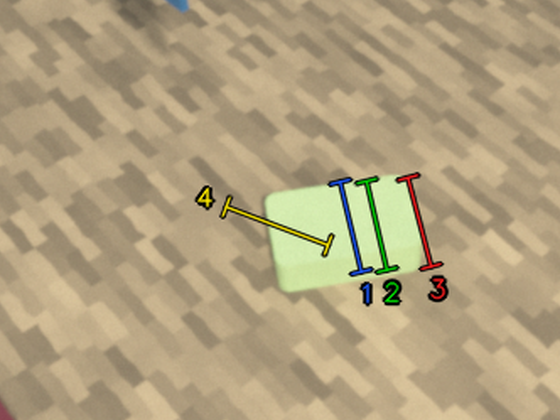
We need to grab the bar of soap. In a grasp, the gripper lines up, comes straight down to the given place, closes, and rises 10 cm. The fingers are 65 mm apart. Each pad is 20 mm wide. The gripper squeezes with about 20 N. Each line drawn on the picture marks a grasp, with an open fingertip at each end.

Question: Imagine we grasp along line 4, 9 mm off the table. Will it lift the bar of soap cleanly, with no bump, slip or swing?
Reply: No
